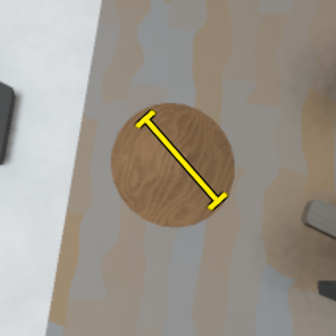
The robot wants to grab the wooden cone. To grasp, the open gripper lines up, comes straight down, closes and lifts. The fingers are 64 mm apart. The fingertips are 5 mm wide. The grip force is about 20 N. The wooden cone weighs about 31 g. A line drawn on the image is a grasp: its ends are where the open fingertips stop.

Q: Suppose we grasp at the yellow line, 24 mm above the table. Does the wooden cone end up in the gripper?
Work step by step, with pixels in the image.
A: Open fingertips: (145, 119) and (217, 201)
Way in: clear.
The fingers overlap it by 5 mm from their tips.
They meet a corner or a slope.
That's too steep for friction to hold.
Answer: No
